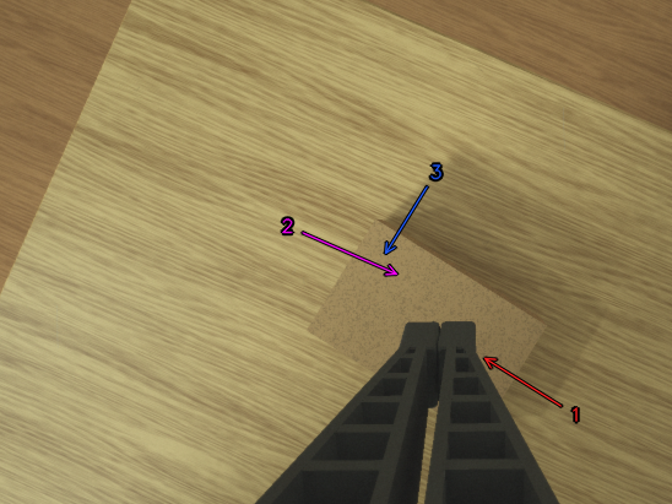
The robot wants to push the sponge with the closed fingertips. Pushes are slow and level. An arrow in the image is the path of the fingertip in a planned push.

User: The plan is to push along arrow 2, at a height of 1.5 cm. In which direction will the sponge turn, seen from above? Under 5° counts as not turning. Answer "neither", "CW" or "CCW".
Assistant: CW
